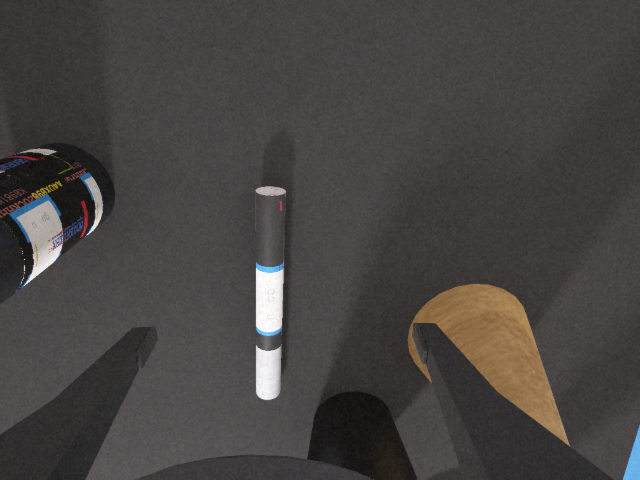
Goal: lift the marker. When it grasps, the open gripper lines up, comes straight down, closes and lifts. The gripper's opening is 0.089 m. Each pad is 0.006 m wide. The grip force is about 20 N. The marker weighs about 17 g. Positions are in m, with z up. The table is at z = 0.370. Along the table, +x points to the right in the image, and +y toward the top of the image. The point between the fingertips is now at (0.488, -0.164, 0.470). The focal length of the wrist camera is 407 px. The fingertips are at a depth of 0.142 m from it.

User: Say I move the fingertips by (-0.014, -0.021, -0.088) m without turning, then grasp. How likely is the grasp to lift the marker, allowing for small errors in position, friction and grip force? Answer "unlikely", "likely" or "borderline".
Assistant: borderline

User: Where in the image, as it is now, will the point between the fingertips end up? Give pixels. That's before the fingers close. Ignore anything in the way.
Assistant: (271, 265)

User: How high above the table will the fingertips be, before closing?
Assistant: 0.012 m
